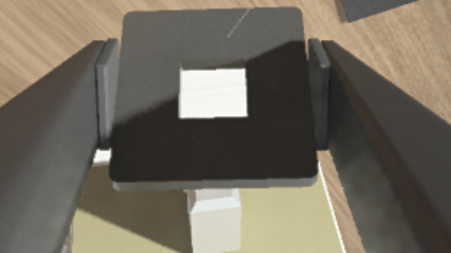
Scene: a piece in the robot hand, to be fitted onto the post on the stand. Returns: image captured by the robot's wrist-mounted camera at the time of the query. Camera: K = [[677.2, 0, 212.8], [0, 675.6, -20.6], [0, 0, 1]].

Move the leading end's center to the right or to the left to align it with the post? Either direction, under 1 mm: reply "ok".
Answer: ok
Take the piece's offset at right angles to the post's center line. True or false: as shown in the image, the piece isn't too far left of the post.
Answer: True
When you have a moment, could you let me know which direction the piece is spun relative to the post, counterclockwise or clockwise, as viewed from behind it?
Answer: Clockwise
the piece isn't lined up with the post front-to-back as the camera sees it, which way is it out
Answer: forward, toward the camera
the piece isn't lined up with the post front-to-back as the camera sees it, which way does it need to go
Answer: back, away from the camera
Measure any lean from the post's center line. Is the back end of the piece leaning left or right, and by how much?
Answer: Left, 2°
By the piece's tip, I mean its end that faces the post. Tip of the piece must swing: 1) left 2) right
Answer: 1
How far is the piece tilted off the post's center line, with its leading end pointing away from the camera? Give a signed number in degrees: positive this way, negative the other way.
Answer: +10
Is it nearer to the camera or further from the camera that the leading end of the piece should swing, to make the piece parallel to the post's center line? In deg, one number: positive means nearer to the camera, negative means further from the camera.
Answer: +10
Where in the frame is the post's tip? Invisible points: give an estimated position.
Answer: [212, 183]
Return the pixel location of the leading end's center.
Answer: [213, 97]
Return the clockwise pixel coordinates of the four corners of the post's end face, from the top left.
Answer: [192, 170], [227, 165], [232, 196], [196, 201]
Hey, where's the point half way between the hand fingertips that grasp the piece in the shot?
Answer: [213, 76]
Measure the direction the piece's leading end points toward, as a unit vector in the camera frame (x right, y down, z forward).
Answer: [0.04, 0.62, 0.78]
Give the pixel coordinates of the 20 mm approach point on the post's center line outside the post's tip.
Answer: [211, 130]
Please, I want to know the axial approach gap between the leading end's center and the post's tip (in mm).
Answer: 35.6 mm
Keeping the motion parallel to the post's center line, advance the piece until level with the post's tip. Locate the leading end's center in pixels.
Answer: [215, 197]
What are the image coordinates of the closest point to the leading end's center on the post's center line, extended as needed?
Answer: [210, 83]
